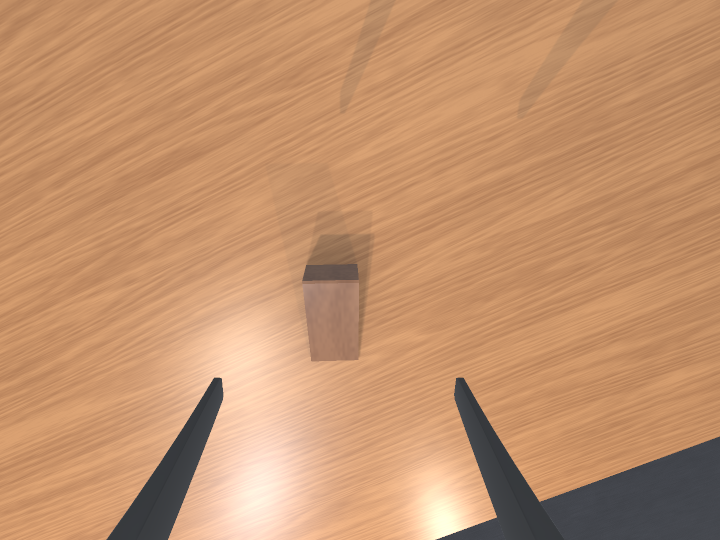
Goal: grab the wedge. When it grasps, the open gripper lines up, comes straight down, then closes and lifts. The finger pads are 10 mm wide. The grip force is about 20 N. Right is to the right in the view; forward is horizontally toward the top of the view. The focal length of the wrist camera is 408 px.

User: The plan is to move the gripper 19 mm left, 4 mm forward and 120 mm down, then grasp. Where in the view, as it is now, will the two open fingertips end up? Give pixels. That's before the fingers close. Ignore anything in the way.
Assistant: (243, 269) and (380, 271)

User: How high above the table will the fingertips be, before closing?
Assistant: 6 mm

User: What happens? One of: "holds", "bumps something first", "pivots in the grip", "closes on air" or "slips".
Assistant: holds
